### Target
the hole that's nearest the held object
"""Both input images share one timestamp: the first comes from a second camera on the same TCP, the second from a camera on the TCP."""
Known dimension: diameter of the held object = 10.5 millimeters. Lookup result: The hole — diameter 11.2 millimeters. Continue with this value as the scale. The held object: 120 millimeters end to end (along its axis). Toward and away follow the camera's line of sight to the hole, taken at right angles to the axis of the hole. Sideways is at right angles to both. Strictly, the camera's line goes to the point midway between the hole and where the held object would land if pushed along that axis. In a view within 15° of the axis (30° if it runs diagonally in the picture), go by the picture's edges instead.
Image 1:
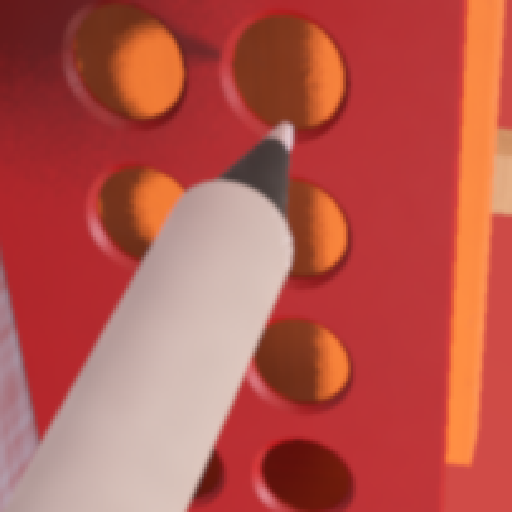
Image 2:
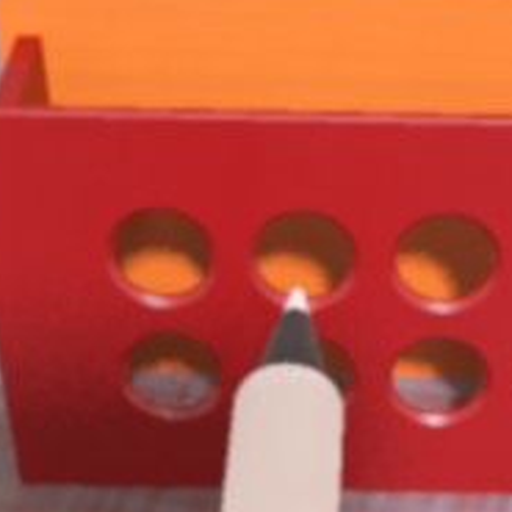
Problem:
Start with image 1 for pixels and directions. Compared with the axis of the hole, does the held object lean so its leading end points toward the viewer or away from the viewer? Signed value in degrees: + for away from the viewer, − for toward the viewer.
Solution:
0
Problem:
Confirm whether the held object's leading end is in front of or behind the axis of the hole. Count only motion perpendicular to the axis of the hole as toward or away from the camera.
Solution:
in front
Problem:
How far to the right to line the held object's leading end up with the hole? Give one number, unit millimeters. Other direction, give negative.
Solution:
-2
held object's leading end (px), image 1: (285, 128)
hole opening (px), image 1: (284, 78)
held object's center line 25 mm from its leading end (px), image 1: (216, 268)
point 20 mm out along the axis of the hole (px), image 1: (234, 176)
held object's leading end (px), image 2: (297, 293)
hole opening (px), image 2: (303, 261)
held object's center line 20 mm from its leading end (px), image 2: (289, 404)
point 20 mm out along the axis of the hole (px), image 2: (295, 363)
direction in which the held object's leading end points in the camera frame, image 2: [0.02, -0.71, 0.70]
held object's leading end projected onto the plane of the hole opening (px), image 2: (301, 241)
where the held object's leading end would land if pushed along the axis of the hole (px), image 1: (310, 78)
